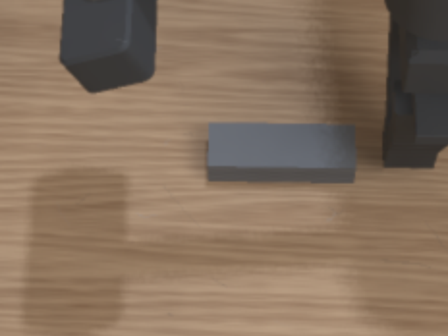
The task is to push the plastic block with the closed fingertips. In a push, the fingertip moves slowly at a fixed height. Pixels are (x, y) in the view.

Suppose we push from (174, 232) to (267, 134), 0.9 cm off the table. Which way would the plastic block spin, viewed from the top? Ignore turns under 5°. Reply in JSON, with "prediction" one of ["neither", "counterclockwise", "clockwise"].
{"prediction": "clockwise"}
